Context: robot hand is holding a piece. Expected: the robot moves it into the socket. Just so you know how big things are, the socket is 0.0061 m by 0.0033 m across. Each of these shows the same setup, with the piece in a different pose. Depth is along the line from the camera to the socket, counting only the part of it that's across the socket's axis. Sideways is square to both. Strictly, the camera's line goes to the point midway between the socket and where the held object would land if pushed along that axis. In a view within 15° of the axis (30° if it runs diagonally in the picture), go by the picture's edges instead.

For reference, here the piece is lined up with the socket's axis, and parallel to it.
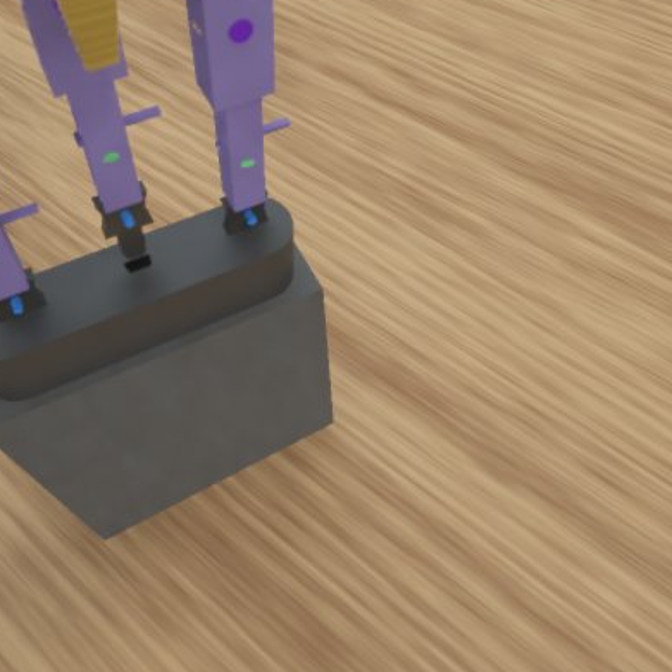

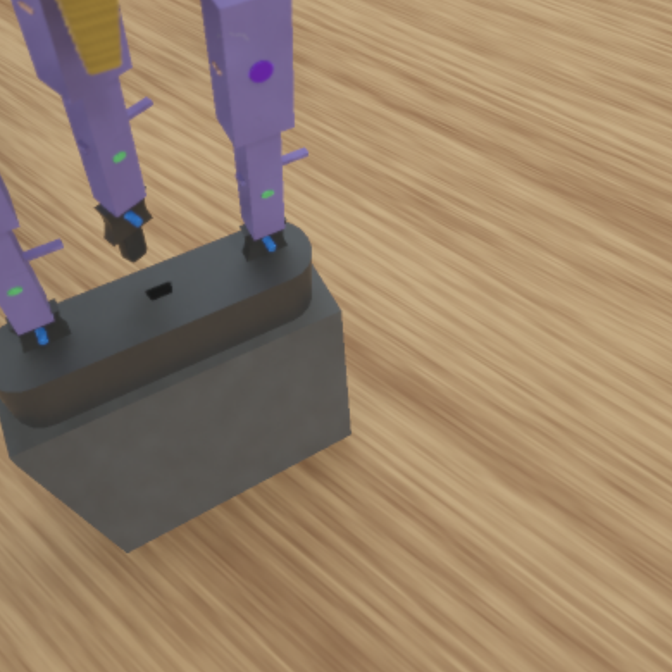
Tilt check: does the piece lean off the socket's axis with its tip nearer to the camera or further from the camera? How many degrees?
0°
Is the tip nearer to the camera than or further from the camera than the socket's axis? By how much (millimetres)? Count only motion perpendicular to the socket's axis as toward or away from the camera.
further, 4.1 mm
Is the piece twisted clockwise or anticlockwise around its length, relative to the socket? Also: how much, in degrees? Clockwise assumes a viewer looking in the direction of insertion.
anticlockwise, 21°
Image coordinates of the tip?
x=136, y=256
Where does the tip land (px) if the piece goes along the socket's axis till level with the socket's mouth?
x=144, y=280

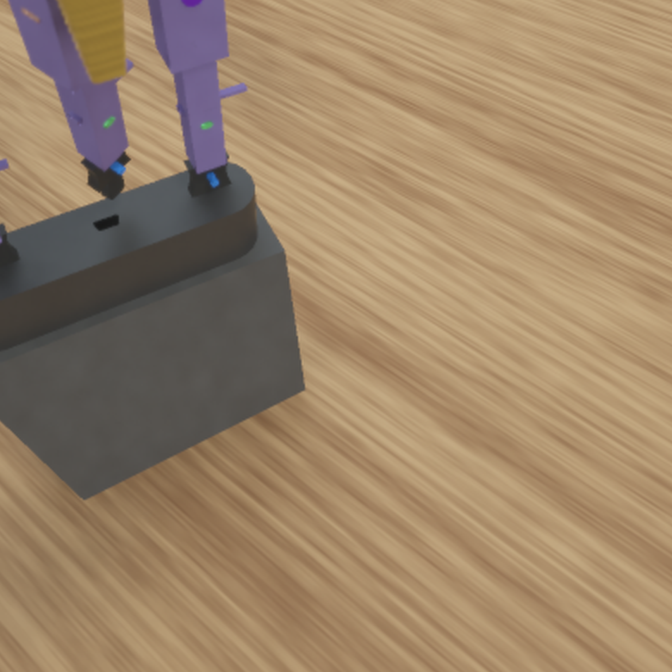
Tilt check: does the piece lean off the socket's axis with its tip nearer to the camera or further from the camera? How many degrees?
further, 15°
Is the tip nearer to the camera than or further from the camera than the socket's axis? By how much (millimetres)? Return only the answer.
further, 1.4 mm
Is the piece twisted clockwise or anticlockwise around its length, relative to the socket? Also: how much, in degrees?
anticlockwise, 30°
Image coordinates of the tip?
x=114, y=192
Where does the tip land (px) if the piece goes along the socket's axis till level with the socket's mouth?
x=121, y=214

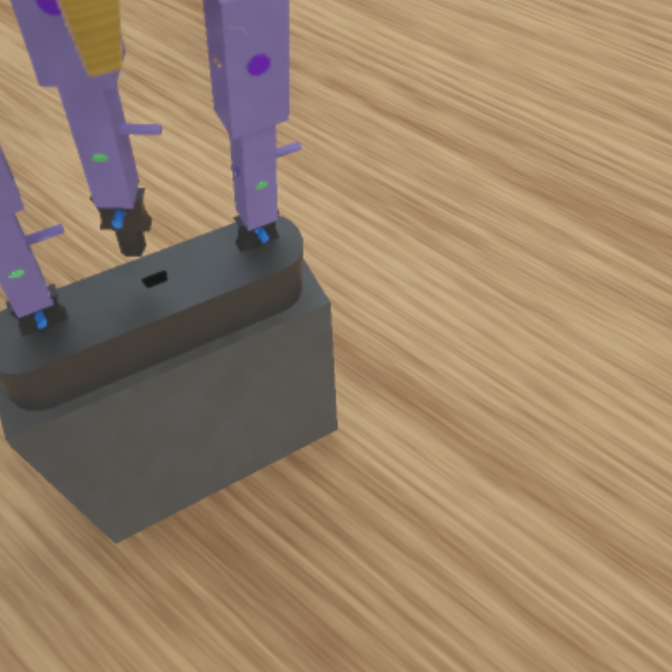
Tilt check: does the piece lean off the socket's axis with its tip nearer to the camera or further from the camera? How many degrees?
0°
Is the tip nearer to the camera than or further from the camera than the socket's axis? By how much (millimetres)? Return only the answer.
nearer, 0.3 mm
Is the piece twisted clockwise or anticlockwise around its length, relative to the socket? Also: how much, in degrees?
clockwise, 29°
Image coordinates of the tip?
x=133, y=253
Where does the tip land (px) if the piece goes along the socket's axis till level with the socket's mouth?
x=142, y=284

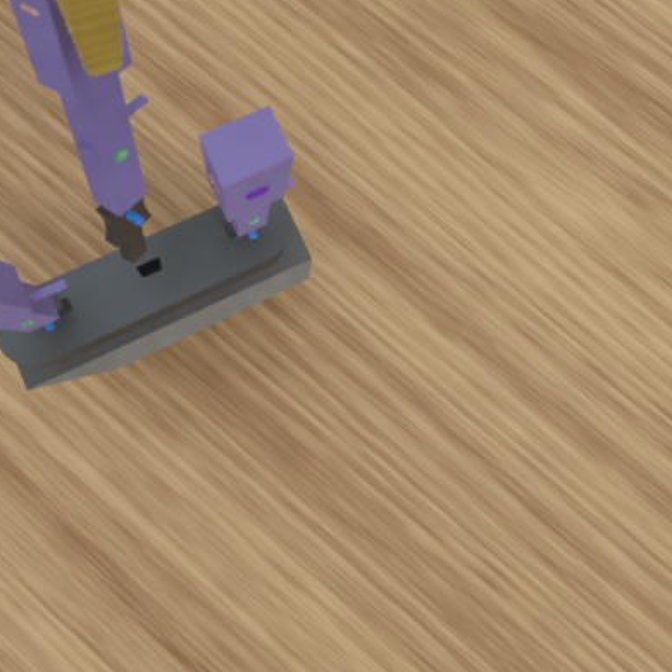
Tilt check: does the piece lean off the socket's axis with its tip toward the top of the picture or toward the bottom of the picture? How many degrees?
down, 28°
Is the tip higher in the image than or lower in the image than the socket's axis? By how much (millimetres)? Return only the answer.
0.0 mm
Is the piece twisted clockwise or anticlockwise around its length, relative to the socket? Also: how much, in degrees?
anticlockwise, 28°
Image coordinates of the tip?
x=136, y=256
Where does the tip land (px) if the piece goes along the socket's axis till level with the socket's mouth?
x=149, y=267
